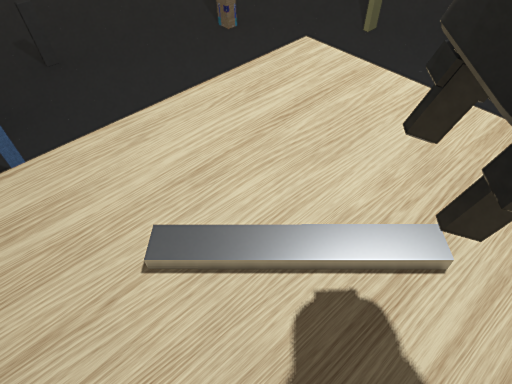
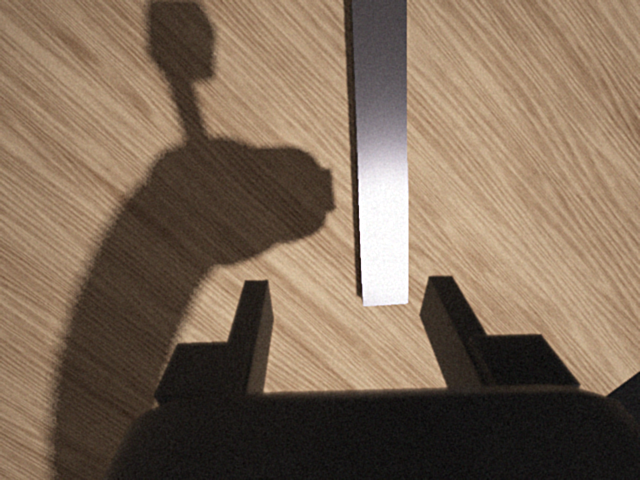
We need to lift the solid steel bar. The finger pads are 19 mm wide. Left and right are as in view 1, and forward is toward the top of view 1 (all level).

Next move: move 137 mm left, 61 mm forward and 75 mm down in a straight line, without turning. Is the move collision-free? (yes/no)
yes
